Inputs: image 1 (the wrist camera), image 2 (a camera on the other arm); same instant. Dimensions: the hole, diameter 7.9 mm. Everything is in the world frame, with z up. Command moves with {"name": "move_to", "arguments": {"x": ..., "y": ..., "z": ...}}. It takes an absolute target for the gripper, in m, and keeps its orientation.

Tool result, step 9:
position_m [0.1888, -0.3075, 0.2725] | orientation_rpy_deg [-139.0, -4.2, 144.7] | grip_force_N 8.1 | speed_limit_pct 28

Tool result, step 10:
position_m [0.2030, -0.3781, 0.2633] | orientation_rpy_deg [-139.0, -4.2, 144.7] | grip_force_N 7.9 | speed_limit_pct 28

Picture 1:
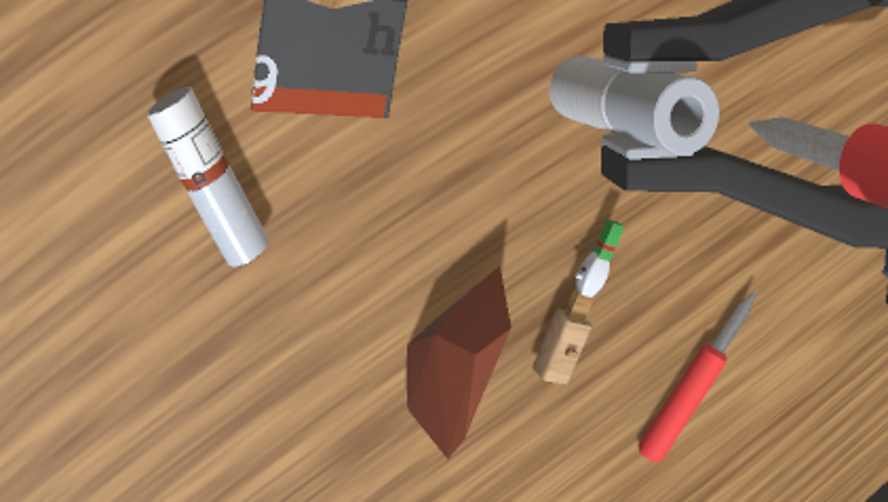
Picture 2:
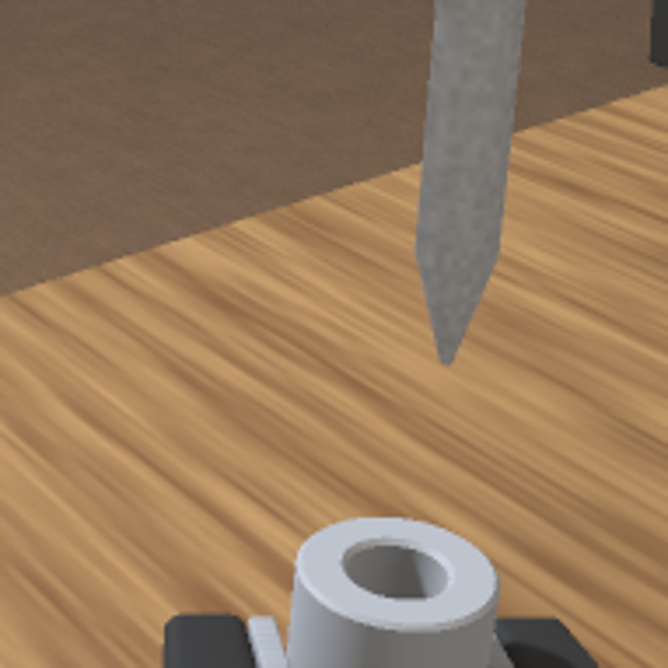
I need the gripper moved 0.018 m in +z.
{"name": "move_to", "arguments": {"x": 0.2030, "y": -0.3781, "z": 0.2813}}
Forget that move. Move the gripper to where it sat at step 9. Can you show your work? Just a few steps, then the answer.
Now at [0.2030, -0.3781, 0.2633]
Move by [-0.0142, 0.0706, 0.0092]
x: 0.2030 - 0.0142 = 0.1888
y: -0.3781 + 0.0706 = -0.3075
z: 0.2633 + 0.0092 = 0.2725
So: {"name": "move_to", "arguments": {"x": 0.1888, "y": -0.3075, "z": 0.2725}}
